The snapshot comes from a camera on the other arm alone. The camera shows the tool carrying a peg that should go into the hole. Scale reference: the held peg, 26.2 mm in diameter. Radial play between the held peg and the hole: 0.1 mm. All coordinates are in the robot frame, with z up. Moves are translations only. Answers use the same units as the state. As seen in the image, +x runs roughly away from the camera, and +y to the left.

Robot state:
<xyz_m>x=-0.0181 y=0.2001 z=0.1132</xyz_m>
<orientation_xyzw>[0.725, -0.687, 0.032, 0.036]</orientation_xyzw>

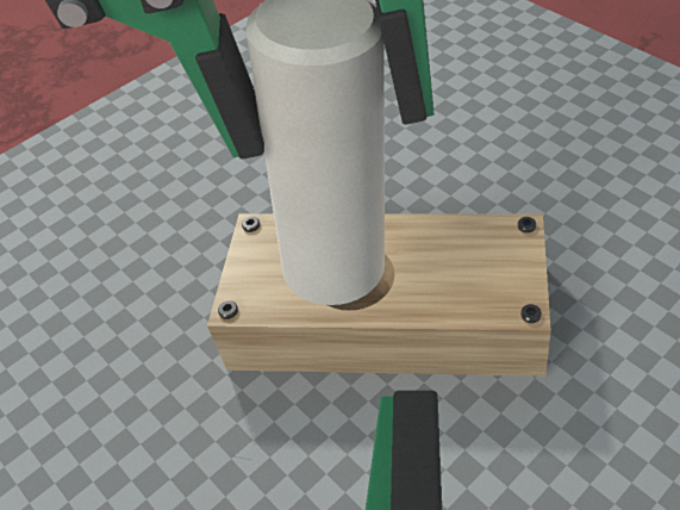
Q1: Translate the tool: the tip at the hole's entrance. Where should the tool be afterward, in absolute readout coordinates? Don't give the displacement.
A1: x=0.0096 y=0.1991 z=0.0749

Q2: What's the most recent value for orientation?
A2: [0.725, -0.687, 0.032, 0.036]

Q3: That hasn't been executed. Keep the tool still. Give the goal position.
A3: x=-0.0181 y=0.2001 z=0.1132
